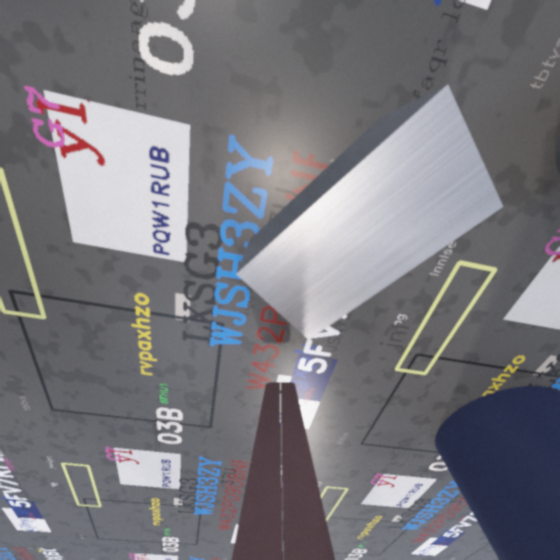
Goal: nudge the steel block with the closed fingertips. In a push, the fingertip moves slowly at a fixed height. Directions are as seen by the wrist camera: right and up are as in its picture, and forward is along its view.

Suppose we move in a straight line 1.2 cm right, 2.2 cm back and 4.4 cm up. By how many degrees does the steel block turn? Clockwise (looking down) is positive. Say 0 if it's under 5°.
0

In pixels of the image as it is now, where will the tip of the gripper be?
[314, 284]

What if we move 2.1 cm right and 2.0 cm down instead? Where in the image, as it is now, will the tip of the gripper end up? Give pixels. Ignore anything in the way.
[327, 430]

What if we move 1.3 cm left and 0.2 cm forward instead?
[250, 383]
